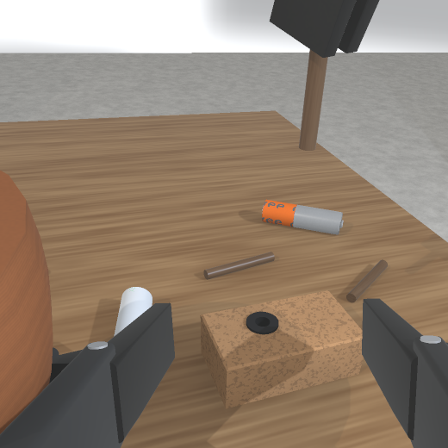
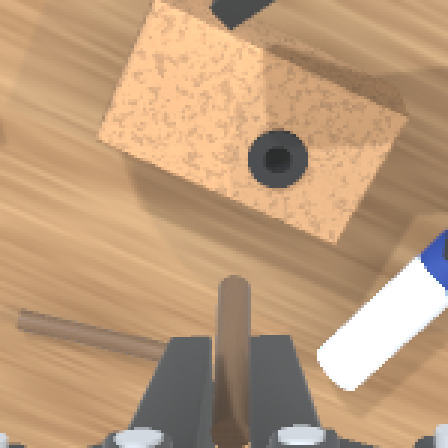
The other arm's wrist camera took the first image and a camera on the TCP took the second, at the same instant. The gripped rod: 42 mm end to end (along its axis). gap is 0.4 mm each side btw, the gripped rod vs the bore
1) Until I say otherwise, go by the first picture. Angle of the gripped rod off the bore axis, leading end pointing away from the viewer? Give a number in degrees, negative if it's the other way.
0
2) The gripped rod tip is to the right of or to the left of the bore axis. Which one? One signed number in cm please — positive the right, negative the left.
0.93
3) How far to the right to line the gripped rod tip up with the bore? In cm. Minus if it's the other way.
-0.93
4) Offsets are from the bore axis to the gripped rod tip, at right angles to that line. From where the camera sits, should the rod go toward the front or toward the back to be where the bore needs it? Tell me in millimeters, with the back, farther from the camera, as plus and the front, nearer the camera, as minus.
-3.8 mm
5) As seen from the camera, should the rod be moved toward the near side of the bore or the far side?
near
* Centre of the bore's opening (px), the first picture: (262, 321)
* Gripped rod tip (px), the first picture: (307, 147)
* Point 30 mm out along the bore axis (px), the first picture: (268, 259)
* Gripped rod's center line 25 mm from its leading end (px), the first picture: (317, 62)
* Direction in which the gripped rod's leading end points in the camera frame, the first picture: [-0.06, 0.79, 0.61]
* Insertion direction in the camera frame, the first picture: [-0.06, 0.79, 0.61]
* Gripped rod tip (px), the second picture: (234, 289)
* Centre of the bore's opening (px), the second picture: (277, 160)
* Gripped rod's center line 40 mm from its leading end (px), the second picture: (231, 425)
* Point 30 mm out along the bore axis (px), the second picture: (280, 216)
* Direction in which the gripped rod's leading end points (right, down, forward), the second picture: [0.03, -0.52, 0.85]
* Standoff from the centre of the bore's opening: 7.09 cm
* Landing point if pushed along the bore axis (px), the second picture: (238, 139)
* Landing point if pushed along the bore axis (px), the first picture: (285, 318)
